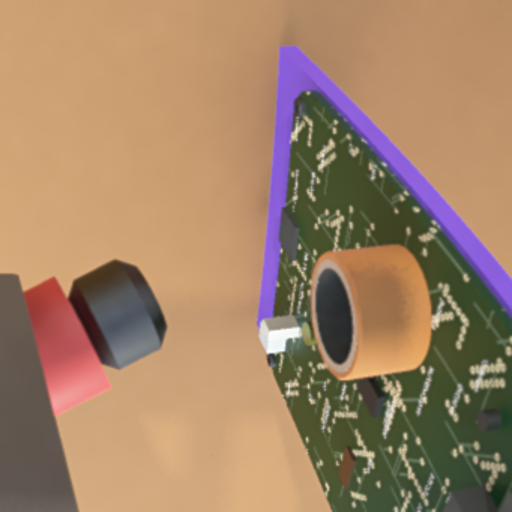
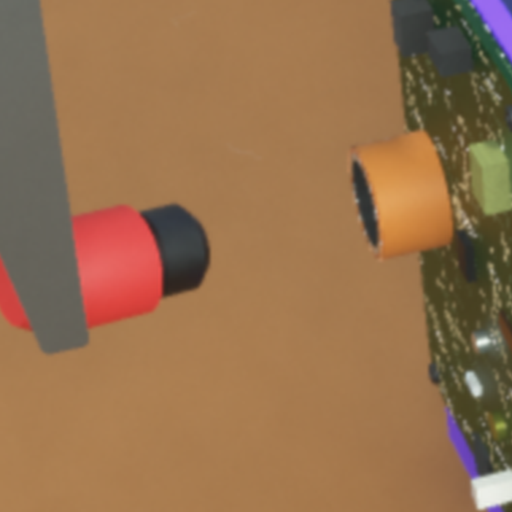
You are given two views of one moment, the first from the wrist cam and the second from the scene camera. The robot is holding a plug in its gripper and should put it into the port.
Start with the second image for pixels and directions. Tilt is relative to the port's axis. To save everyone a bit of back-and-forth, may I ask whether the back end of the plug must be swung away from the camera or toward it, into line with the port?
Away

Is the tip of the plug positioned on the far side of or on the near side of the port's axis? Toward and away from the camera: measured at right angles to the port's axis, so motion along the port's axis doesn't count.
Far side
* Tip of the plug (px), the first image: (151, 297)
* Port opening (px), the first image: (333, 316)
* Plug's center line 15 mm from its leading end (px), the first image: (77, 334)
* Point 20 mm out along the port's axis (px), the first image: (235, 329)
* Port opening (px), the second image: (365, 203)
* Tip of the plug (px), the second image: (194, 243)
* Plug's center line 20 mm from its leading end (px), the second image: (107, 265)
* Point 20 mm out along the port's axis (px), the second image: (271, 224)
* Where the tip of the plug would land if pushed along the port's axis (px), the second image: (359, 206)
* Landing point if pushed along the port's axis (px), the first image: (329, 274)

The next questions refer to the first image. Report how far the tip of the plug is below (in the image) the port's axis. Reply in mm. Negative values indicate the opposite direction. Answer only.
-7.9

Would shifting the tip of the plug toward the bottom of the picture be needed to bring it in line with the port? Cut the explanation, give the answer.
Yes
